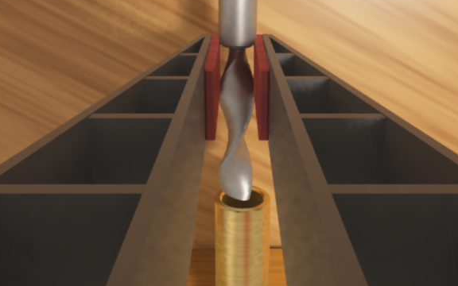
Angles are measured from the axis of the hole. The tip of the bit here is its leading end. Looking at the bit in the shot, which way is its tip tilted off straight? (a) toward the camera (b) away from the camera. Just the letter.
b

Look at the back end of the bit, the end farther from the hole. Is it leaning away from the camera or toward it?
Toward it

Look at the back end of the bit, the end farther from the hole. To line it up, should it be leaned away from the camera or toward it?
Away

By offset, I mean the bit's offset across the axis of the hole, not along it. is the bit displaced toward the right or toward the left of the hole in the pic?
toward the left

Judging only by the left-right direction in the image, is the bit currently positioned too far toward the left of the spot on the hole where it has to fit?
Yes

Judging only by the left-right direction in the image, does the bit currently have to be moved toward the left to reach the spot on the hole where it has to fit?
No
